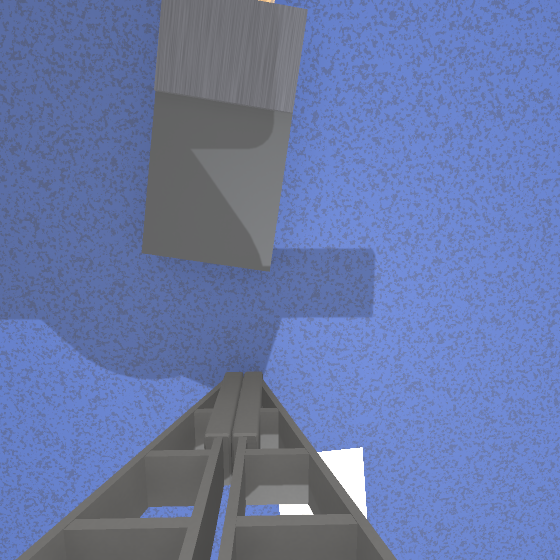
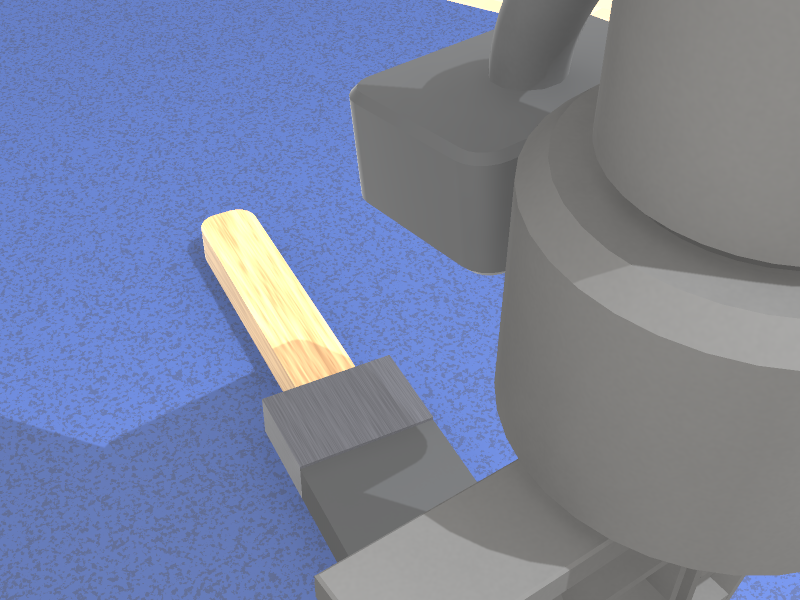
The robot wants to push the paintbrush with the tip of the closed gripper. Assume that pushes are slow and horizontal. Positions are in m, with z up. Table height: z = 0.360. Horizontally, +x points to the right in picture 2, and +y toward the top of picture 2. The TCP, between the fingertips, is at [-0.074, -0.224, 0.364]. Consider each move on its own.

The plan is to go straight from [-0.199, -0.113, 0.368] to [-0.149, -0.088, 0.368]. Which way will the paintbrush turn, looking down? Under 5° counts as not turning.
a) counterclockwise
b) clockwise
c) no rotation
b

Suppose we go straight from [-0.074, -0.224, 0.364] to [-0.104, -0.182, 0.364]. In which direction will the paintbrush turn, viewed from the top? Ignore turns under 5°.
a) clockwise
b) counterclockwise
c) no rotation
c

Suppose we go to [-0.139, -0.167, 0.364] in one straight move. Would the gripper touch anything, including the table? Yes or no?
Yes

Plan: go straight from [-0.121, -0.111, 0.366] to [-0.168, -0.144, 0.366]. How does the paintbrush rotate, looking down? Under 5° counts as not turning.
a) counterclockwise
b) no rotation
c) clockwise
a

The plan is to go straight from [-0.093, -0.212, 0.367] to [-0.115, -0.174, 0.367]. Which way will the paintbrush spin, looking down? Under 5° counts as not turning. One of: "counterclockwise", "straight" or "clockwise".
straight
